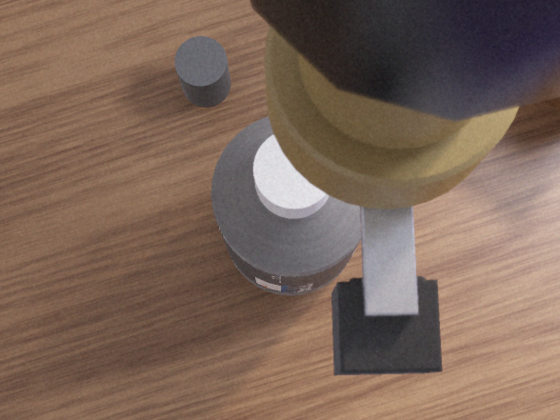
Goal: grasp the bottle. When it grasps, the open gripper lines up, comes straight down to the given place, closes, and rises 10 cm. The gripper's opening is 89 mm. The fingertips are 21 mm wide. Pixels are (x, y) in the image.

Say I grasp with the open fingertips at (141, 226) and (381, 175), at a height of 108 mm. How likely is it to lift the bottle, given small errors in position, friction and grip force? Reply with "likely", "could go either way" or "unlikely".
likely
